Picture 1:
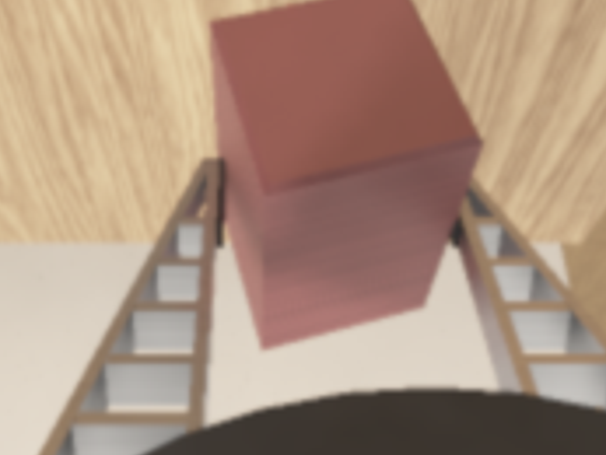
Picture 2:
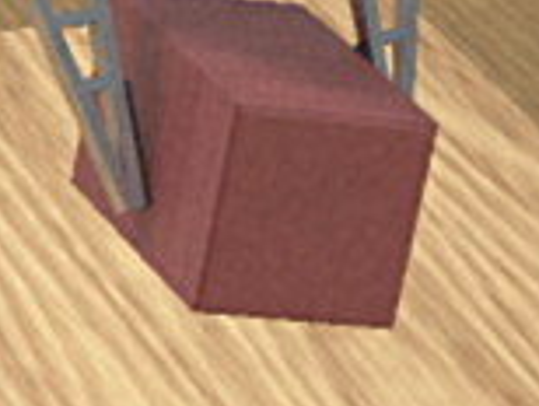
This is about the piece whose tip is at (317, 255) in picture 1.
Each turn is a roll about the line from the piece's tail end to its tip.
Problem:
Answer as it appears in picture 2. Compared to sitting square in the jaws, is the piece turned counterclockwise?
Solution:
No
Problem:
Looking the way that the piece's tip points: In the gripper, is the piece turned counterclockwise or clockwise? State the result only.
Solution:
Counterclockwise
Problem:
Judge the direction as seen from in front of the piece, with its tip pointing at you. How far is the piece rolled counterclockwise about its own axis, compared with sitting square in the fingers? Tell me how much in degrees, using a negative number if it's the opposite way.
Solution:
-15
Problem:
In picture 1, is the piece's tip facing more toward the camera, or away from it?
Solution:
Away
